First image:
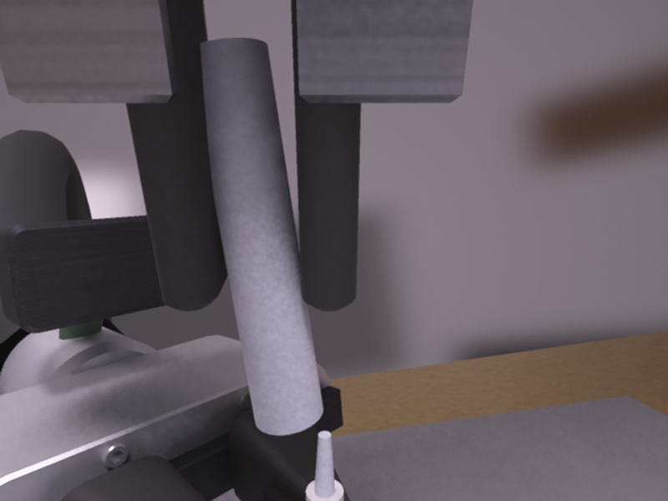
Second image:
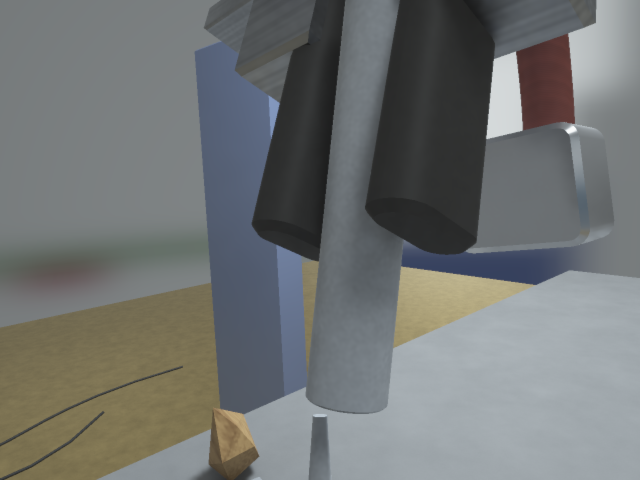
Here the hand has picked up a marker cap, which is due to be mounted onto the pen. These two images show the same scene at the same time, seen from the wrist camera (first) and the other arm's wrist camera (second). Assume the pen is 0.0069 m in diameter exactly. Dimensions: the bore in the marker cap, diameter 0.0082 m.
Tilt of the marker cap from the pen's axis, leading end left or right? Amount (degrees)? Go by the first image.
Right, 8°

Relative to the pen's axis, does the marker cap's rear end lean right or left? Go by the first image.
Left
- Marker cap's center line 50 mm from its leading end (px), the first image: (235,94)

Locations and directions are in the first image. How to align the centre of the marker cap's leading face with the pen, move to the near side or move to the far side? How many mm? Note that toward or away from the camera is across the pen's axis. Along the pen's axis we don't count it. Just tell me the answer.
Near side, 1.1 mm

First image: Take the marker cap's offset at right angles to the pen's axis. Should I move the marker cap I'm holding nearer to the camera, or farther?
I should move it nearer.
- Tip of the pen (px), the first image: (324,434)
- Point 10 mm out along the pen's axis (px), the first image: (324,376)
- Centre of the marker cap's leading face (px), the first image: (289,416)

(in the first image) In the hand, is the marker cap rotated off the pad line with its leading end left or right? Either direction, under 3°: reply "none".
Right
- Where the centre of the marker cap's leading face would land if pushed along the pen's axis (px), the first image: (290,432)
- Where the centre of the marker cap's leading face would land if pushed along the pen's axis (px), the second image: (346,423)
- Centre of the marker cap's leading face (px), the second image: (346,401)
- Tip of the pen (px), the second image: (320,415)
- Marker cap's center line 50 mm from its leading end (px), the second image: (382,32)

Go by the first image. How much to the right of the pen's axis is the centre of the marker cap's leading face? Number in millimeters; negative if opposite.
-5.6

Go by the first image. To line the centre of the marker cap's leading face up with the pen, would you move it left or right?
Right

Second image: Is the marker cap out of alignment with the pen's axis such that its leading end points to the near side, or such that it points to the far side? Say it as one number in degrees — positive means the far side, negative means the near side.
5

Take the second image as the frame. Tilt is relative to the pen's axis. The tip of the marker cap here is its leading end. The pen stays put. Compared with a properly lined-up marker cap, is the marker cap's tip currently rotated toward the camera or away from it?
The tip is rotated 5° away from the camera.
